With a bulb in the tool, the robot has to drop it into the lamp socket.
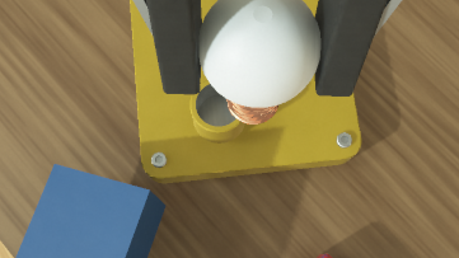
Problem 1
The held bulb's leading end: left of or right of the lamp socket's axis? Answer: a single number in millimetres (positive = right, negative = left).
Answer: 8.3
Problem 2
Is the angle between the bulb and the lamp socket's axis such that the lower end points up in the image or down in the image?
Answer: down
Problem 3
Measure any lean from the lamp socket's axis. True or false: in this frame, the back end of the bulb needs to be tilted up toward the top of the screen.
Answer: False
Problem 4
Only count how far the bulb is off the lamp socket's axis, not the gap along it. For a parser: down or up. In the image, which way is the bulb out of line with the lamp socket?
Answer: down
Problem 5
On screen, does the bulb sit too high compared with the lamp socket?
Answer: No
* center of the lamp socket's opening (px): [218, 104]
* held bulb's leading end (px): [253, 101]
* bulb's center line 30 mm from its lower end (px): [260, 34]
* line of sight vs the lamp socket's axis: 16°
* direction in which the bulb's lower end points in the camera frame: [0.00, 0.35, 0.94]
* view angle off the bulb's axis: 23°
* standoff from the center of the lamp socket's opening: 30.3 mm
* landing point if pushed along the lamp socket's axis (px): [248, 132]
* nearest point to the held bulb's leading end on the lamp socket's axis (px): [216, 66]
